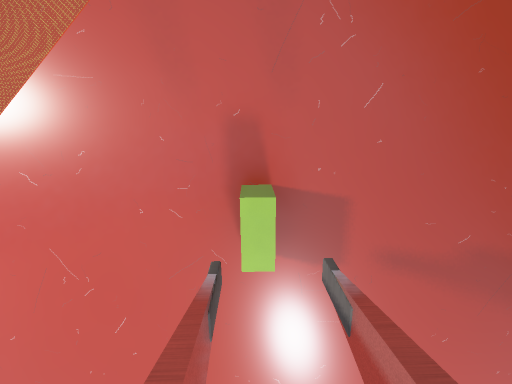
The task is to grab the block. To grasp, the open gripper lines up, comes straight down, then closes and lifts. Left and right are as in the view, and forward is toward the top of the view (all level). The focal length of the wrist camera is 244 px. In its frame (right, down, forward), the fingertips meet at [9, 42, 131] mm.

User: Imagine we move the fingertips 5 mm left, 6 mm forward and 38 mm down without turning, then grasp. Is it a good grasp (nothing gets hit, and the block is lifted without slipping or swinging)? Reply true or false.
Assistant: true

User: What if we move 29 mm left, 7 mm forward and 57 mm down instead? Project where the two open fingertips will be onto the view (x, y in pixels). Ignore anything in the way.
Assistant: [191, 220] and [263, 218]

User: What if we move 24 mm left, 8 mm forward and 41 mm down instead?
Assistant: [192, 228] and [271, 226]
